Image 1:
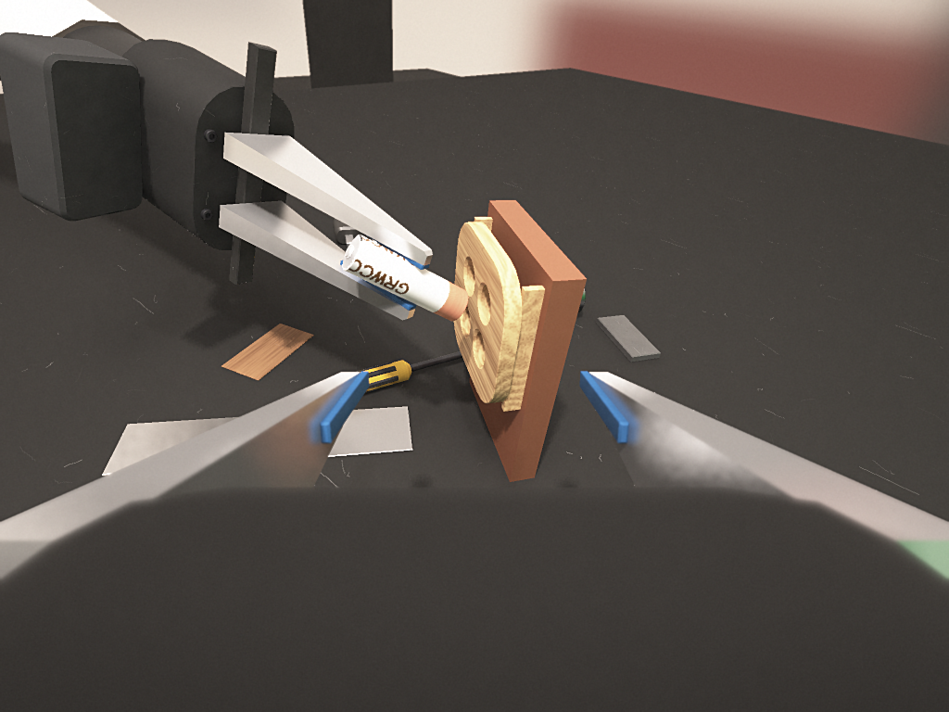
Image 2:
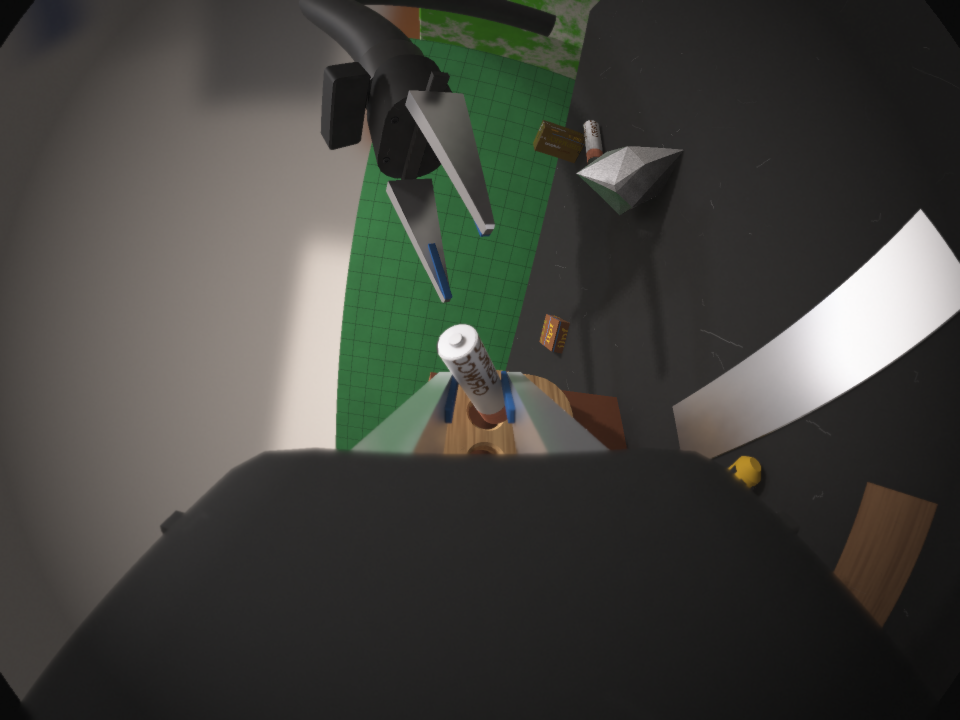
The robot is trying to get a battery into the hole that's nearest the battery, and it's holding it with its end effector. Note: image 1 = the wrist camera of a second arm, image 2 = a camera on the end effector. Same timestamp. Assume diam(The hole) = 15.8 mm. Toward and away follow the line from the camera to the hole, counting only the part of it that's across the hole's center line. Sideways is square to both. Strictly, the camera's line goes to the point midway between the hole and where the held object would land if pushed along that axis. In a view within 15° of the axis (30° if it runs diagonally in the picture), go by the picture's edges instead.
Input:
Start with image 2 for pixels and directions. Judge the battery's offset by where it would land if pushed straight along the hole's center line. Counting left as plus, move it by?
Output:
3 mm
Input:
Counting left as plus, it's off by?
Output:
-3 mm
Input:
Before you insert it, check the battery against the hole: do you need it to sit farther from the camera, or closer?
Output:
Farther
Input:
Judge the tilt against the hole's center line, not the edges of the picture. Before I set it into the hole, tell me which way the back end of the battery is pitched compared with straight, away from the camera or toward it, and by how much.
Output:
Toward the camera by 17°
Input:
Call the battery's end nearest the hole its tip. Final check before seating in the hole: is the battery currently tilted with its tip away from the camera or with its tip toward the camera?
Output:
It is tilted with its tip 17° away from the camera.
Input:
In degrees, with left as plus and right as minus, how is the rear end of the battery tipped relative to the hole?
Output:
+27°
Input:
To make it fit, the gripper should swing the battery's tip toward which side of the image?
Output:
Left
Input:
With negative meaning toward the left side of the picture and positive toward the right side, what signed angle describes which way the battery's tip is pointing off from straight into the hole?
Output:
+27°
